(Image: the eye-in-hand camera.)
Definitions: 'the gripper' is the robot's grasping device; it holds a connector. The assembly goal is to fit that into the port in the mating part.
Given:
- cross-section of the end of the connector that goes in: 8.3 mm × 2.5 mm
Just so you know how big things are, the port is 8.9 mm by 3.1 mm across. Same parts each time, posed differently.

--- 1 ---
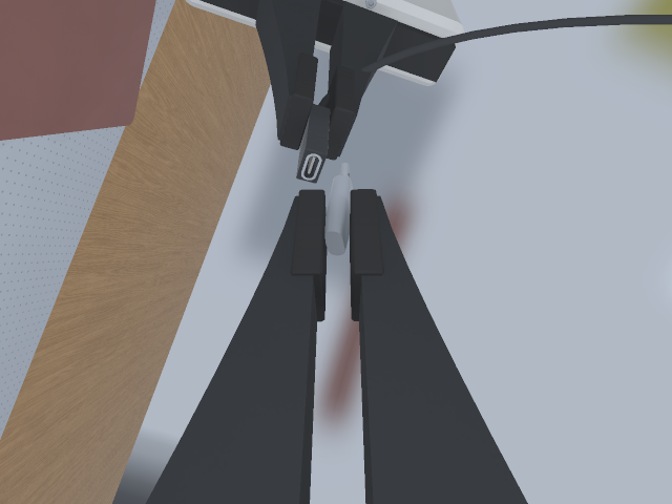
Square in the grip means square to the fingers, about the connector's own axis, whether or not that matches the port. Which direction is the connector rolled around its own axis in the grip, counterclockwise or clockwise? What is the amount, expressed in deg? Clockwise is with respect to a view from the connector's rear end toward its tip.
9° counterclockwise
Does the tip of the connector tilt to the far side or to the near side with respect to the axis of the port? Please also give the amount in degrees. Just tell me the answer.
1° to the far side
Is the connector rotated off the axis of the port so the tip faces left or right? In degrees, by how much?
6° right
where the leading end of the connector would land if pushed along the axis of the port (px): (346, 172)
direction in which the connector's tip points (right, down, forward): [0.12, -0.76, 0.64]

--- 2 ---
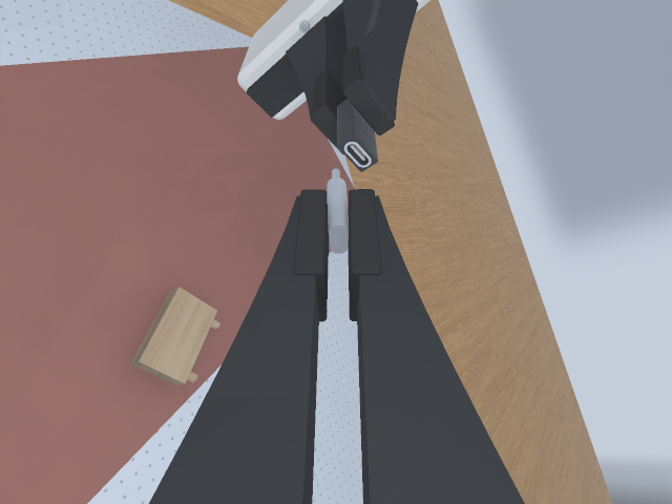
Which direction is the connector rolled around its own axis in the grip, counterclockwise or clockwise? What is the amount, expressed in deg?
1° counterclockwise
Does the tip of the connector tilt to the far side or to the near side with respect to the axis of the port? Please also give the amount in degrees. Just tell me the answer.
6° to the far side
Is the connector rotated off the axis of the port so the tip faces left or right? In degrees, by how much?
2° left
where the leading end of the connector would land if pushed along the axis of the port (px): (336, 173)
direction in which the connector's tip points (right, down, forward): [-0.03, -0.67, 0.75]

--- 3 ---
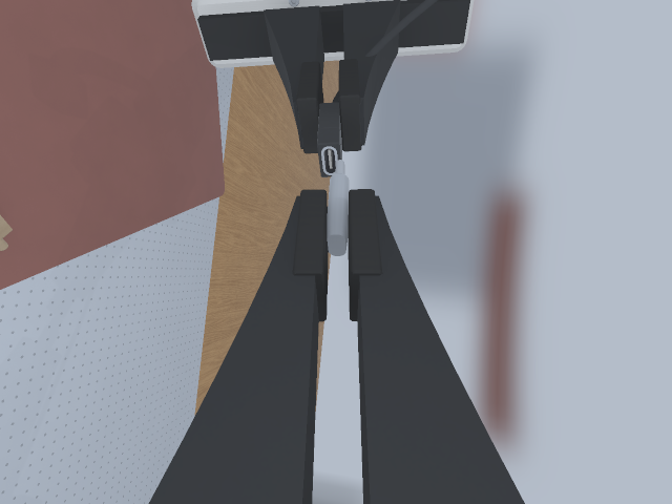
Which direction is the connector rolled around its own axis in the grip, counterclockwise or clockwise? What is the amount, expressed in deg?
2° counterclockwise
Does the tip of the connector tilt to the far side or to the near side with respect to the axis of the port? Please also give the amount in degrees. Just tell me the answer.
6° to the near side
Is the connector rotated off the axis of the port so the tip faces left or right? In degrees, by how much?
2° right
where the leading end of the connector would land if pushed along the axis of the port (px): (340, 166)
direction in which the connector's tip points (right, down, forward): [0.04, -0.81, 0.59]

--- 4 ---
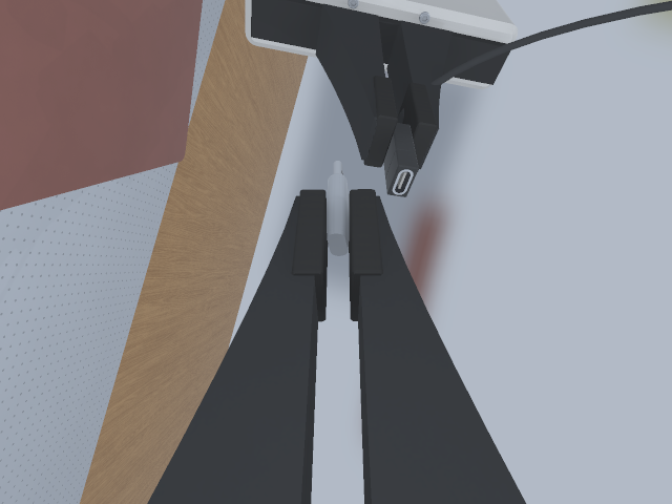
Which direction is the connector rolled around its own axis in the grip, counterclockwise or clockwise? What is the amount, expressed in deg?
8° counterclockwise
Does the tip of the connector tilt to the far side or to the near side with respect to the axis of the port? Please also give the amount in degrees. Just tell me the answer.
3° to the near side
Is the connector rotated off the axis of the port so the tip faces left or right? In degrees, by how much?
1° right
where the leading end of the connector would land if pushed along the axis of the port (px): (339, 168)
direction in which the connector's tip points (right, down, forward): [0.01, -0.80, 0.61]

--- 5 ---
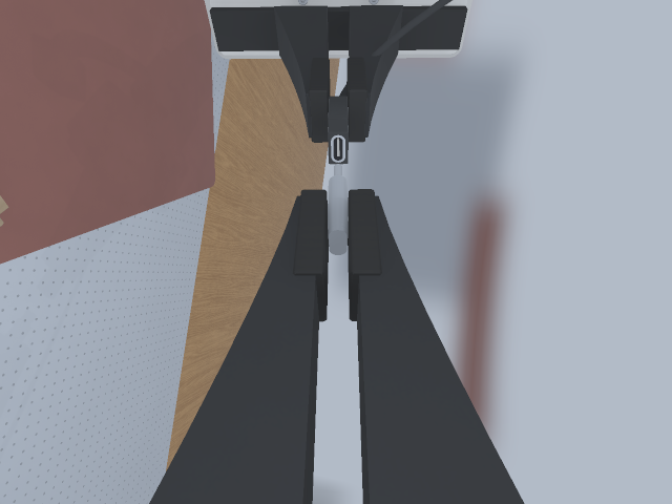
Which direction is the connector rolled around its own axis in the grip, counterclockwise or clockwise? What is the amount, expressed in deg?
0°
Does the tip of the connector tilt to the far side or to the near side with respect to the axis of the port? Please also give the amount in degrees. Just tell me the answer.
0°
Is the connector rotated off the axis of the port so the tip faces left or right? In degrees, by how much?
0°
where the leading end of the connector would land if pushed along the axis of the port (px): (338, 149)
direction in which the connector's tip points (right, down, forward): [0.00, -0.74, 0.67]

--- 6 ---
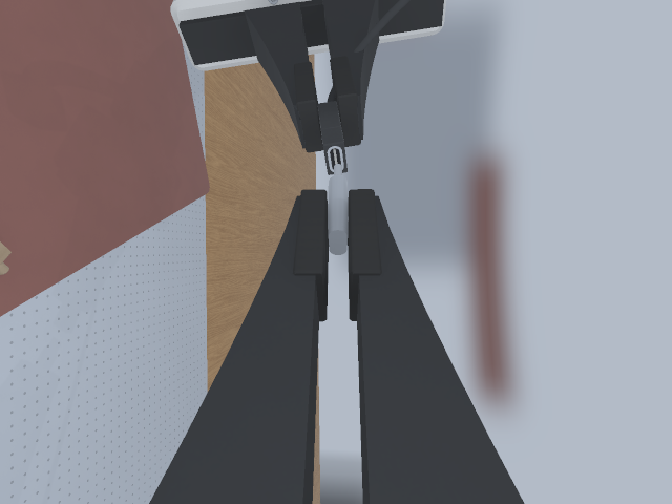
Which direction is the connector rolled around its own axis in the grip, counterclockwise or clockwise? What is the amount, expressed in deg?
0°
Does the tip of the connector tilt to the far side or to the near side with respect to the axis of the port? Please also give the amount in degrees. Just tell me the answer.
3° to the far side
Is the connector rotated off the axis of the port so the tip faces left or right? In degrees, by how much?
6° right
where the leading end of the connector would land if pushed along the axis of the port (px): (335, 159)
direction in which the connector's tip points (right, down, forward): [0.00, -0.74, 0.67]

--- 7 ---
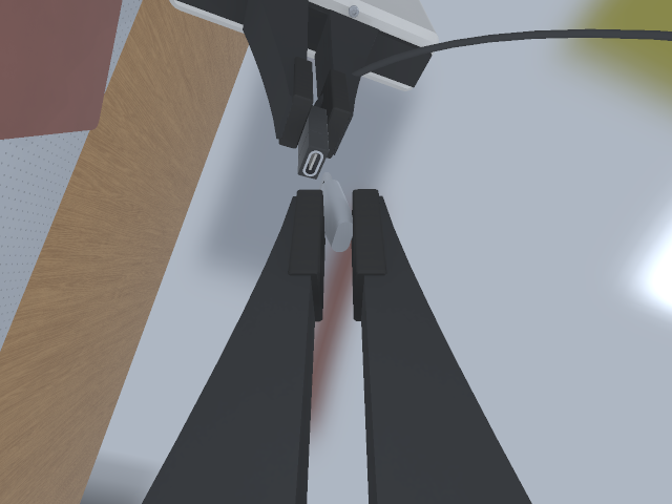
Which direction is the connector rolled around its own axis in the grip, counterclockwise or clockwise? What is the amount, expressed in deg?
16° clockwise
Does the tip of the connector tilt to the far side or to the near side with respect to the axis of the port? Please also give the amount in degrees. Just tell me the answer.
13° to the far side
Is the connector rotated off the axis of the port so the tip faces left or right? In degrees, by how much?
8° left
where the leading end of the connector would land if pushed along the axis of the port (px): (323, 167)
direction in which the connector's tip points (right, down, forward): [-0.20, -0.60, 0.77]

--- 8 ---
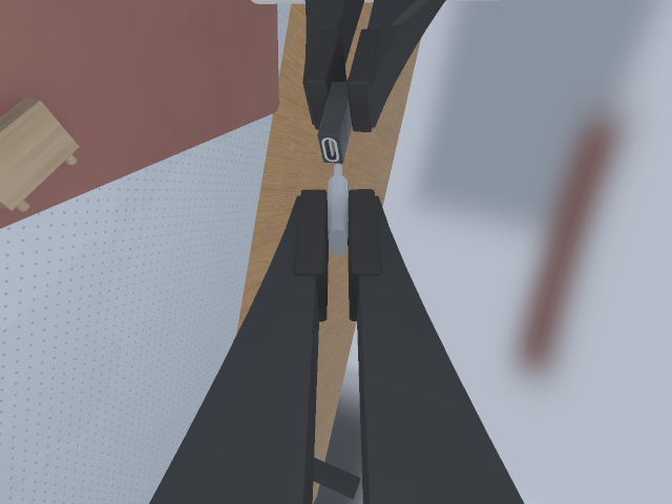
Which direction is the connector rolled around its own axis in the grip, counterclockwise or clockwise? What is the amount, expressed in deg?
0°
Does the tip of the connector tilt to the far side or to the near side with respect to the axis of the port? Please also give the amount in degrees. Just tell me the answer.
15° to the far side
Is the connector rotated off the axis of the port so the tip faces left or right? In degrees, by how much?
8° left
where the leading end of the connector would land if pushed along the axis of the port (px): (342, 158)
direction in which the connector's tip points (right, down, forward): [0.00, -0.74, 0.67]
